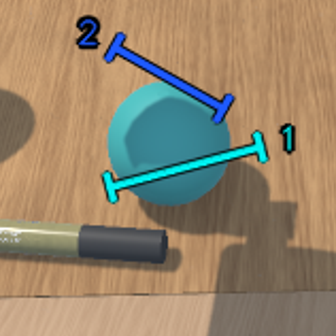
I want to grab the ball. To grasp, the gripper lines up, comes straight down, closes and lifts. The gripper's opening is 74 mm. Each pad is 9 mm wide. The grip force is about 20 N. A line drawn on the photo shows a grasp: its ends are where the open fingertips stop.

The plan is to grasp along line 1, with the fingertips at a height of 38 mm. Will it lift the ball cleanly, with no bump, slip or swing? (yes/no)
no
